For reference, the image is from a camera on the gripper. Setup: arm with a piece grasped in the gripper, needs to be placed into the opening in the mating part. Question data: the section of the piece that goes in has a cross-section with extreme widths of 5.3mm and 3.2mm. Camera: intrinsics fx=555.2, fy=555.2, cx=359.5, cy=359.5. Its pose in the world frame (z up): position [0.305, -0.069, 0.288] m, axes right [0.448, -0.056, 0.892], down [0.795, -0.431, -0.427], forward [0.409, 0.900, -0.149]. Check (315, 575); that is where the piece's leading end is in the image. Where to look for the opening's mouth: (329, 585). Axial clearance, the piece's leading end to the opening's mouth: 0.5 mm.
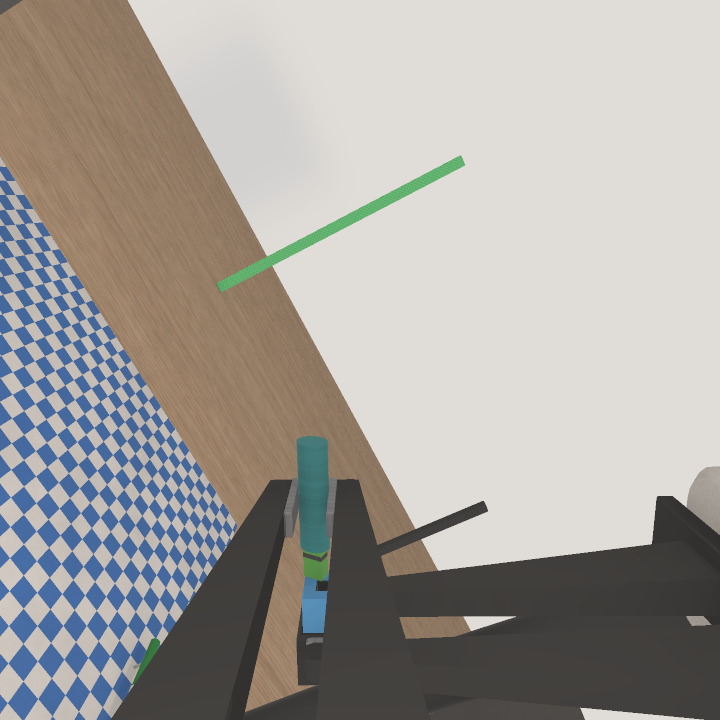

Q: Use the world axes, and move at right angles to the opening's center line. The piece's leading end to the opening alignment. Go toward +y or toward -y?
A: -y

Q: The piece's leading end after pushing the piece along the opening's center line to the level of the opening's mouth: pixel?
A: (316, 577)

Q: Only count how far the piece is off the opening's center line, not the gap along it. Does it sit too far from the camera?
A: Yes.

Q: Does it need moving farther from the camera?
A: No.

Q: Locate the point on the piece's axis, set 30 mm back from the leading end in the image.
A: (312, 466)

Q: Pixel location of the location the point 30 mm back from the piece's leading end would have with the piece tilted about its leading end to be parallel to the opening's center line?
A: (312, 466)

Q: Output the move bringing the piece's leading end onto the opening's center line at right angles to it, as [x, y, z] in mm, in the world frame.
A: [0.8, -3.6, 3.3]

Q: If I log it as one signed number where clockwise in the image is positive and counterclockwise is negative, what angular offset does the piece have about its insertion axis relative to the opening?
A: 28°

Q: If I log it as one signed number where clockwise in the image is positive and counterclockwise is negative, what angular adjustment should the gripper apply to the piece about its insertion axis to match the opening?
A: -28°

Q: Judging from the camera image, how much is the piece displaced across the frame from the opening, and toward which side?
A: 3.2 mm toward the left

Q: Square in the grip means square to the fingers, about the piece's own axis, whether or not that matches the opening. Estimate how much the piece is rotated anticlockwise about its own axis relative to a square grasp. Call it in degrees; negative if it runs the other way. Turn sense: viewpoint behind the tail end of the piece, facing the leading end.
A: -28

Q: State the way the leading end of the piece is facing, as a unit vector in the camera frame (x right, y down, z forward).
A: [0.01, 0.98, 0.22]

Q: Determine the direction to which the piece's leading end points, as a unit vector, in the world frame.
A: [0.87, -0.22, -0.44]

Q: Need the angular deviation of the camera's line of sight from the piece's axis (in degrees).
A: 56 degrees

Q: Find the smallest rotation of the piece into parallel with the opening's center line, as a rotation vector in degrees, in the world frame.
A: [0, 0, 0]

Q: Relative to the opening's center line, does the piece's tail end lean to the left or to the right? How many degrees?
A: 0 degrees

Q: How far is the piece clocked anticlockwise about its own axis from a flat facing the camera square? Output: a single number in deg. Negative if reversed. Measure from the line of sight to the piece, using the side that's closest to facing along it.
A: -33
